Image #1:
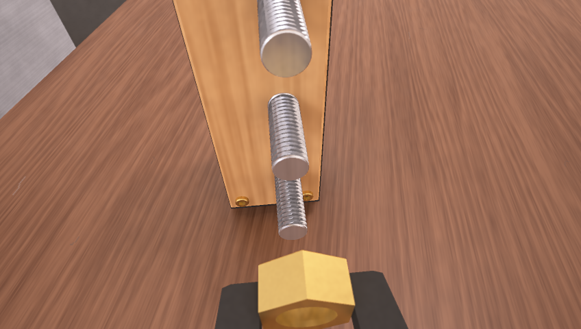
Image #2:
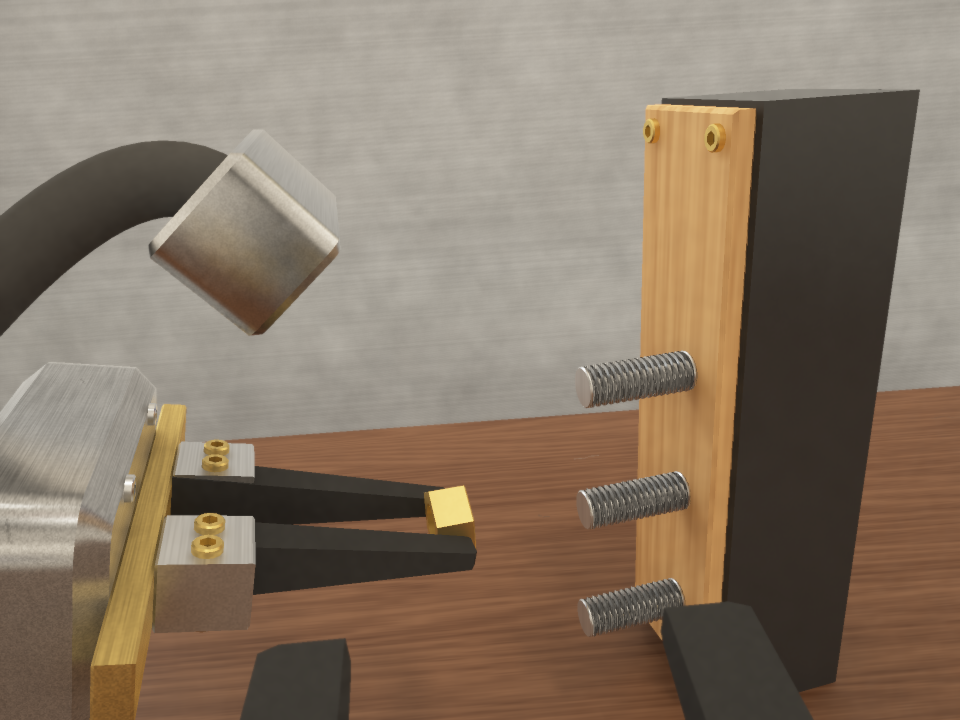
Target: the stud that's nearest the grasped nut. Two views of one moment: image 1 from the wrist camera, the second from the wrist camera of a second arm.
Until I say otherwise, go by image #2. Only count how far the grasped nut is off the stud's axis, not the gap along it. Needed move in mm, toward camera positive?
-2 mm
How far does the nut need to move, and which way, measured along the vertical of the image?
3 mm toward the bottom
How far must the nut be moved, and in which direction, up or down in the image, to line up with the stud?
3 mm down
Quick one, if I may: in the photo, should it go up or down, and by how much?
Down, 3 mm
